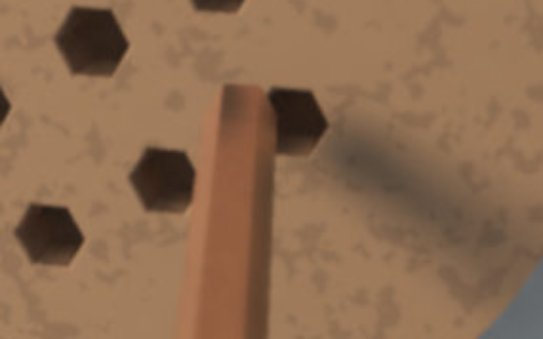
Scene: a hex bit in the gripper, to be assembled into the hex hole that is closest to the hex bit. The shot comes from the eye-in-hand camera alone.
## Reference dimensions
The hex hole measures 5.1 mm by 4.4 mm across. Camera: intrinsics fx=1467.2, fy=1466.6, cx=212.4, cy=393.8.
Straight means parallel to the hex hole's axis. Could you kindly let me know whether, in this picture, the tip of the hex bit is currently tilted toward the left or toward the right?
The tip is tilted toward the left.
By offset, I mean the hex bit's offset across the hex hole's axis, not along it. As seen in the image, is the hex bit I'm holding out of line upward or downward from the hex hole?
upward
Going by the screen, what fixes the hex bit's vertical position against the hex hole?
Bring it lower
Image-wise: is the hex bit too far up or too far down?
Too far up
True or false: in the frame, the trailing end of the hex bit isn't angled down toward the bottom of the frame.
False
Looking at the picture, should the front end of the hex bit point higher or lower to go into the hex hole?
lower
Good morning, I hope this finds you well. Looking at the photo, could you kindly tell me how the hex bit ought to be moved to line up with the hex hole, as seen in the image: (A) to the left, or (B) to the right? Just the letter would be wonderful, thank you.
B
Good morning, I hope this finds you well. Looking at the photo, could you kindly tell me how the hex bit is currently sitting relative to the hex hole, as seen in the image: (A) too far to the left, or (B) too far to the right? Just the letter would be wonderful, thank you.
A
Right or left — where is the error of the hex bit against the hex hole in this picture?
Left
